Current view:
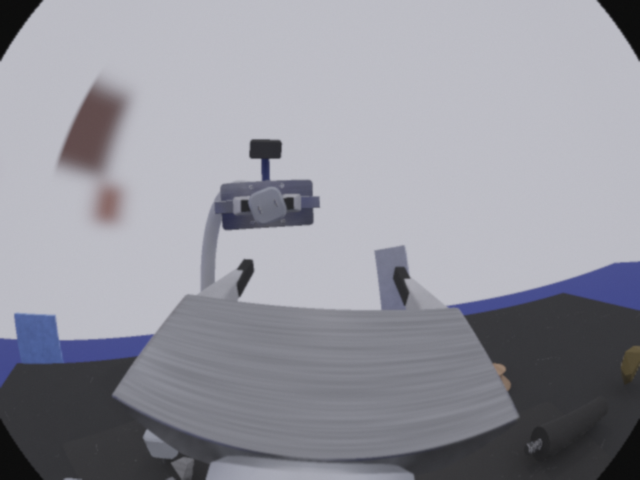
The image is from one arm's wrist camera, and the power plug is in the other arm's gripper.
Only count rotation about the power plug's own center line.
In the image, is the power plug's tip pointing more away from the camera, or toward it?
toward

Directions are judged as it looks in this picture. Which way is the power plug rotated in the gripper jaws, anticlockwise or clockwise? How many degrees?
anticlockwise, 19 degrees

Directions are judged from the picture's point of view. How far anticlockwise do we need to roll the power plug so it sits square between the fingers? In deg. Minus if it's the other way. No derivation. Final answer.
-19

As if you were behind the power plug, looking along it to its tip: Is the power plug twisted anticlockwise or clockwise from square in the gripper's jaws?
clockwise
